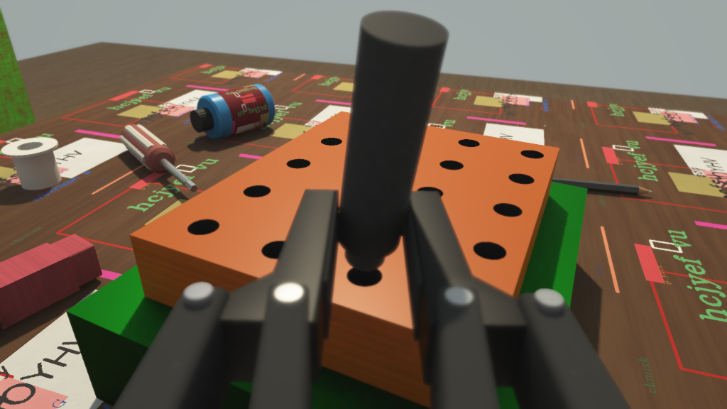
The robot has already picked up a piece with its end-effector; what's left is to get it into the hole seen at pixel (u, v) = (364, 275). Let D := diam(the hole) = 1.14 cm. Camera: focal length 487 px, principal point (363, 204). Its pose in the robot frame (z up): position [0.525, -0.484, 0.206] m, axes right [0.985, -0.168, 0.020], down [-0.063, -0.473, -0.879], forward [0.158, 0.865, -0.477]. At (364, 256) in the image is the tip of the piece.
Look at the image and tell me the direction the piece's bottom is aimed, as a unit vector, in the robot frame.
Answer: [-0.06, 0.23, -0.97]
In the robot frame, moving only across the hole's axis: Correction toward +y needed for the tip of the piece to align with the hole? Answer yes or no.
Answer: yes
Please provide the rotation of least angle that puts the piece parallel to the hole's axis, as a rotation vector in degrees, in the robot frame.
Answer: [-13, -4, 0]
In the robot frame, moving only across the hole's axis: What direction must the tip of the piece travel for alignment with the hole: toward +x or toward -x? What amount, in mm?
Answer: +x, 3.2 mm
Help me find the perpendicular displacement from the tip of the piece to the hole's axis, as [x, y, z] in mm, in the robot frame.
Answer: [3.2, 16.2, 0.0]
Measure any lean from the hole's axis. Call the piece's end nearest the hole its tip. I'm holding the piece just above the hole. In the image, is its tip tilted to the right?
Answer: No
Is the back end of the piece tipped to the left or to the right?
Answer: right
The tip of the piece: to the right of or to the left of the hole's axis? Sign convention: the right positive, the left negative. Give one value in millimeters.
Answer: -0.1
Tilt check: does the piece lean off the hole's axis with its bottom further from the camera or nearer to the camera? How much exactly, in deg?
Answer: further, 12°
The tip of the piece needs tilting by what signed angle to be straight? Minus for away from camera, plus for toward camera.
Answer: +12°
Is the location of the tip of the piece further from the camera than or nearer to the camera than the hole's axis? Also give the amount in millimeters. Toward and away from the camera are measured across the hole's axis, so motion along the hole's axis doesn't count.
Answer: nearer, 16.5 mm
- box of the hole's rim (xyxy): [346, 265, 382, 286]
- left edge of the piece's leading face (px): (345, 254)
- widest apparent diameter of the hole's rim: 36 px
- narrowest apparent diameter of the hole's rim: 22 px
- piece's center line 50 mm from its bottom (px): (393, 90)
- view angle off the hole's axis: 53°
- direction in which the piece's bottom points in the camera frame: [-0.12, 0.75, 0.65]
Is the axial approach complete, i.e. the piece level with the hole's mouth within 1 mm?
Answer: no
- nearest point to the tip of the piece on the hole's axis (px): (365, 225)
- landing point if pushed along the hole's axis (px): (363, 310)
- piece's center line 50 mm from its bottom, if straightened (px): (369, 70)
